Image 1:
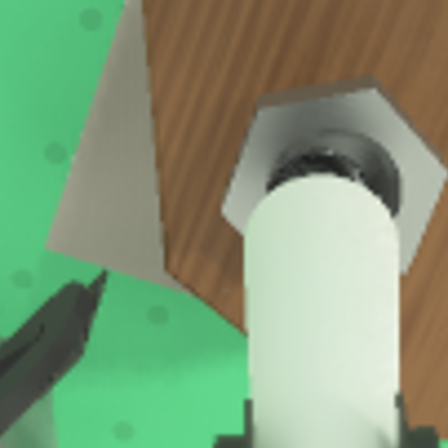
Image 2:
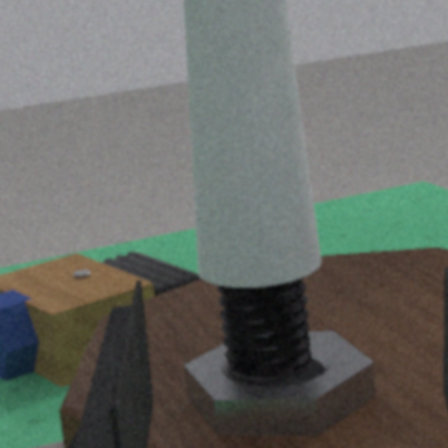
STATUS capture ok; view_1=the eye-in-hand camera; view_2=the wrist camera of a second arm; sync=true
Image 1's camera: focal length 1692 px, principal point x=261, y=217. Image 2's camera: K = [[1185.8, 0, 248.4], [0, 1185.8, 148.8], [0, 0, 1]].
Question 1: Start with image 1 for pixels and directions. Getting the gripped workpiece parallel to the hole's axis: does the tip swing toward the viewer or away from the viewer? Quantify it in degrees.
0°
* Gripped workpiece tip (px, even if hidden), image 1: x=319, y=195
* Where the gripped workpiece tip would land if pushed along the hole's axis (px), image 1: x=319, y=195
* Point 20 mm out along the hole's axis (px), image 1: x=338, y=246
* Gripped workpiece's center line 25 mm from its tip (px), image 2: x=256, y=234
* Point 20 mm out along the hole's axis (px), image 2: x=268, y=258
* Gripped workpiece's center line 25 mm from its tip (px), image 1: x=321, y=264
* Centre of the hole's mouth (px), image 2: x=277, y=363
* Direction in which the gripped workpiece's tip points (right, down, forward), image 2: [0.09, 0.97, 0.22]
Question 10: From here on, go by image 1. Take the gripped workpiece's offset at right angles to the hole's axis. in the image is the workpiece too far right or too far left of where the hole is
too far left
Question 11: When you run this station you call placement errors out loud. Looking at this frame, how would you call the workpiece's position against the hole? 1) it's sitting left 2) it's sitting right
1
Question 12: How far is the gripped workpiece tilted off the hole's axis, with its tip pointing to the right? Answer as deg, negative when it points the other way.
0
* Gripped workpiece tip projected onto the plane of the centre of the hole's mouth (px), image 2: x=269, y=368
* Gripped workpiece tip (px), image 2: x=269, y=367
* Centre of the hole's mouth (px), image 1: x=334, y=192
